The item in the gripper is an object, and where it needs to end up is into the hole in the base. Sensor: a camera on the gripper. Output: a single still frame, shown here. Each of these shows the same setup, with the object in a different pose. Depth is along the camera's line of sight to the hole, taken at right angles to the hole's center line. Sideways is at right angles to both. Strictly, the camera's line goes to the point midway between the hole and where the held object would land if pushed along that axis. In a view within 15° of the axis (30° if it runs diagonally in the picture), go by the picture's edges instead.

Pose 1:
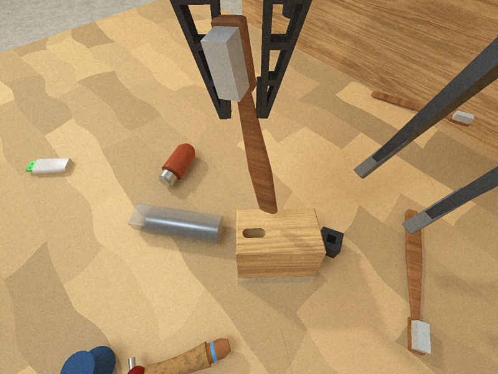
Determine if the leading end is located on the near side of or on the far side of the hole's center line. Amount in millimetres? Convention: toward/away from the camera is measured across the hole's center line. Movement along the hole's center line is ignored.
11.1 mm to the far side

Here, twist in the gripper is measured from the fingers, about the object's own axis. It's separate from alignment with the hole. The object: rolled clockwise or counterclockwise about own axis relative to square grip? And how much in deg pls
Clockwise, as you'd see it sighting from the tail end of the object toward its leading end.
26° clockwise

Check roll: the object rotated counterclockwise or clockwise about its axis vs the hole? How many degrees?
26° clockwise

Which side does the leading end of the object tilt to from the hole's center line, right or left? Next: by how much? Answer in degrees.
9° right
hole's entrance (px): (253, 233)
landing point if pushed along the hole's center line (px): (267, 222)
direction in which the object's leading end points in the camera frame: [0.16, 0.53, 0.83]

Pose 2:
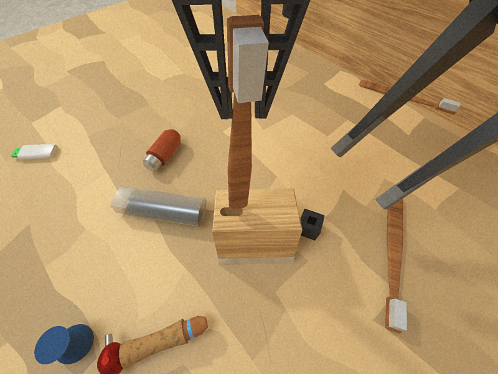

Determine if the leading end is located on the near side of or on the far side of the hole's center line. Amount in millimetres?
0.0 mm

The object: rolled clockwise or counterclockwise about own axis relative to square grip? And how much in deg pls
13° counterclockwise

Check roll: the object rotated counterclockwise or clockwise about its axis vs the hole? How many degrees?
13° counterclockwise

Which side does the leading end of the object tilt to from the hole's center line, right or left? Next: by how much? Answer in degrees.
2° left
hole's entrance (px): (231, 211)
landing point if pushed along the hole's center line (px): (238, 210)
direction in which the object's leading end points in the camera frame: [-0.06, 0.50, 0.86]

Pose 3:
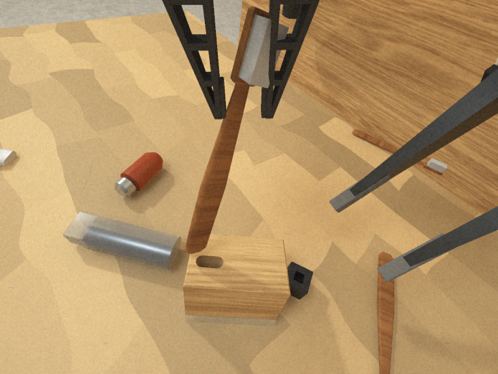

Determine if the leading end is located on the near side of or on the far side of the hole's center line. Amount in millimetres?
4.2 mm to the far side

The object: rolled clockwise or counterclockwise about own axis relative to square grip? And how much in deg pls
30° counterclockwise

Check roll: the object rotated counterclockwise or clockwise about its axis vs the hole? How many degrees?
30° counterclockwise

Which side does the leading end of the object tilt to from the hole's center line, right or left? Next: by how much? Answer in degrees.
11° left
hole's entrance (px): (209, 261)
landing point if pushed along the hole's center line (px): (194, 256)
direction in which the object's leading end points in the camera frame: [-0.31, 0.78, 0.54]

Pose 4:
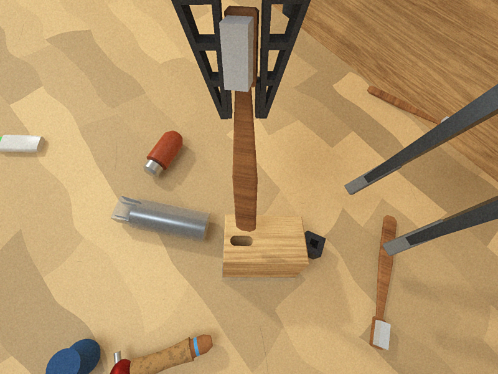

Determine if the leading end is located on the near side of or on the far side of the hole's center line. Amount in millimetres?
1.4 mm to the far side

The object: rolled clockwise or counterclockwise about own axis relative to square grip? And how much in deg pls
14° clockwise

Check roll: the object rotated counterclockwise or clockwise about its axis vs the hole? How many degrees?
14° clockwise

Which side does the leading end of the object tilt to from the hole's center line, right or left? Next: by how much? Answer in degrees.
7° right
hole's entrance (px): (241, 240)
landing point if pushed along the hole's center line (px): (243, 239)
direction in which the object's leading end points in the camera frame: [0.00, 0.67, 0.75]

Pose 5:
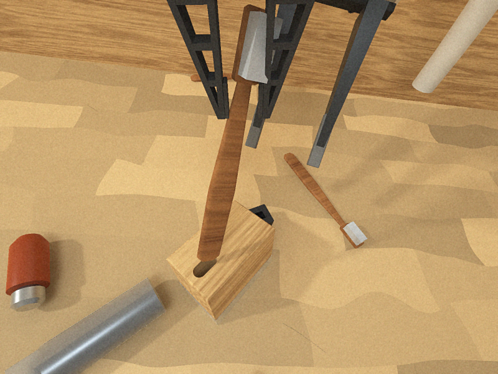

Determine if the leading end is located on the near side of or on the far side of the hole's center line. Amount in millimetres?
0.4 mm to the far side

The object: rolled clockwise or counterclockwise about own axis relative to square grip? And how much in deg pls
21° counterclockwise

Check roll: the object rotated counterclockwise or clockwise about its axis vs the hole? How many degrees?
28° clockwise

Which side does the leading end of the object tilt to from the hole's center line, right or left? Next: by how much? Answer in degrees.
19° left
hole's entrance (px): (205, 265)
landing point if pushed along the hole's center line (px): (208, 263)
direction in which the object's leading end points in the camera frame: [-0.23, 0.83, 0.51]

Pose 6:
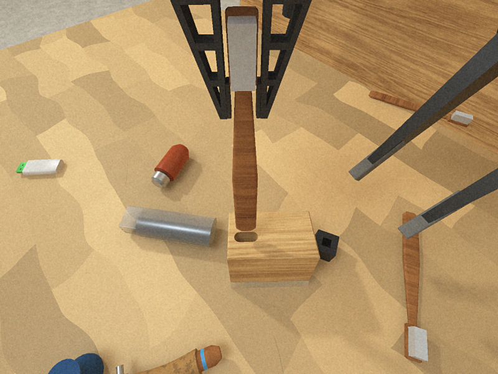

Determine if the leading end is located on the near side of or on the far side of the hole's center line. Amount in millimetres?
0.0 mm

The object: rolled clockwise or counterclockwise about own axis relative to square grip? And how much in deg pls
0°

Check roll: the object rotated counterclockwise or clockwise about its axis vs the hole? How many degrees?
0°

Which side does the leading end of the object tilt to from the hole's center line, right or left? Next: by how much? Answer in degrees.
0°
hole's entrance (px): (246, 236)
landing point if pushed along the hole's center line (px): (246, 236)
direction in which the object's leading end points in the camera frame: [0.00, 0.67, 0.75]

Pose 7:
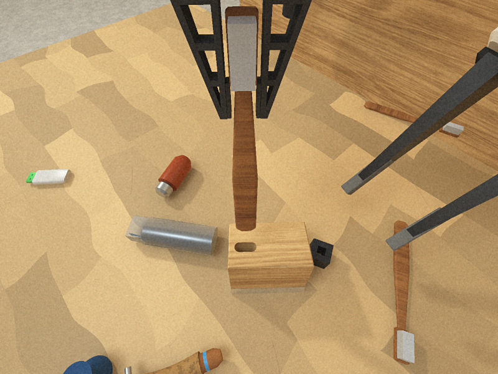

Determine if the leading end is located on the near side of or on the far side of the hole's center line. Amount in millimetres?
0.5 mm to the near side

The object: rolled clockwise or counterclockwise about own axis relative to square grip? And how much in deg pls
0°

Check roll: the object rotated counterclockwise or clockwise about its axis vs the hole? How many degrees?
0°

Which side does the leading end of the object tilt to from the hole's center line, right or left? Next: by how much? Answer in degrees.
0°
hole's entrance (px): (245, 247)
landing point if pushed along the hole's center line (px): (246, 247)
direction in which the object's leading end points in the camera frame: [0.00, 0.67, 0.75]

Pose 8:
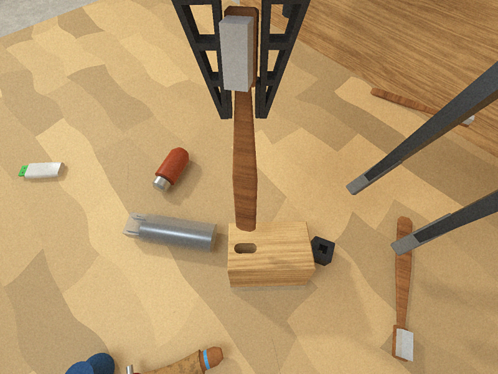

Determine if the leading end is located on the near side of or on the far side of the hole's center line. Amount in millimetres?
4.6 mm to the far side

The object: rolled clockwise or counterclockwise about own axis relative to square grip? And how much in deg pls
14° clockwise

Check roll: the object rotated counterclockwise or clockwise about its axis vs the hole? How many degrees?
14° clockwise
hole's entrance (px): (245, 248)
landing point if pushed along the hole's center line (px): (246, 242)
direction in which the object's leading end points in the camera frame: [0.00, 0.67, 0.75]
